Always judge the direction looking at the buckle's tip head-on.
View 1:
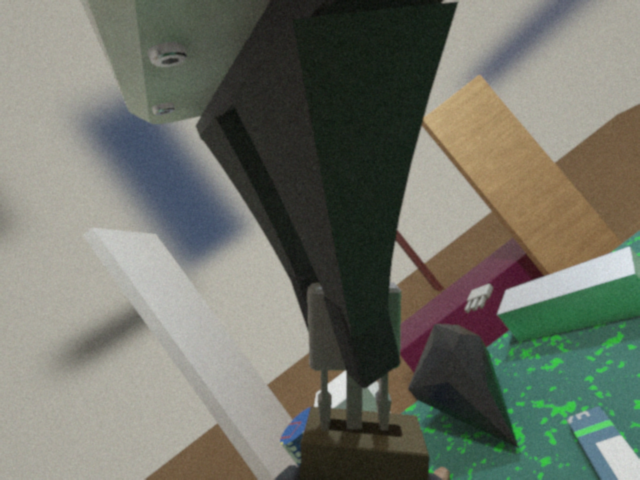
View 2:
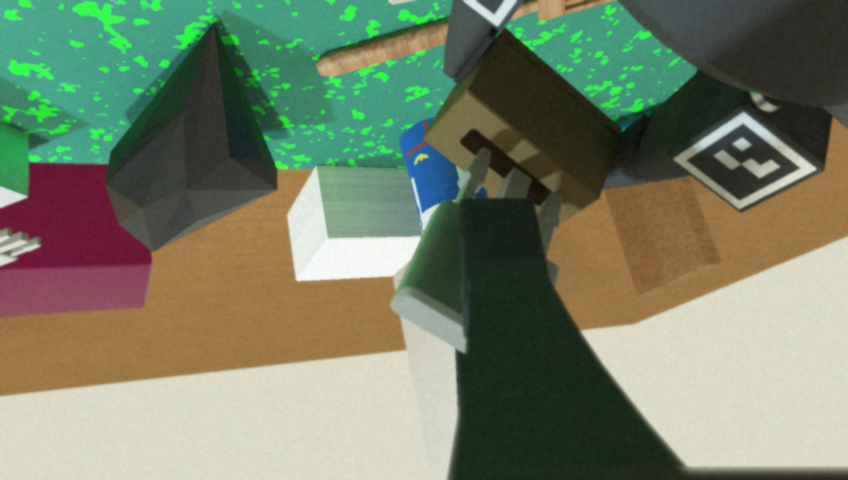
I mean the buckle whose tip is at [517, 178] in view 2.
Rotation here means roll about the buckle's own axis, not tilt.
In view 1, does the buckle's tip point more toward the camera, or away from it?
Away

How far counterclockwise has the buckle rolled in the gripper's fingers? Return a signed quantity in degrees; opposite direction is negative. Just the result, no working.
28

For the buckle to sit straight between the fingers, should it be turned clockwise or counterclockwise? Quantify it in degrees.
28 deg clockwise
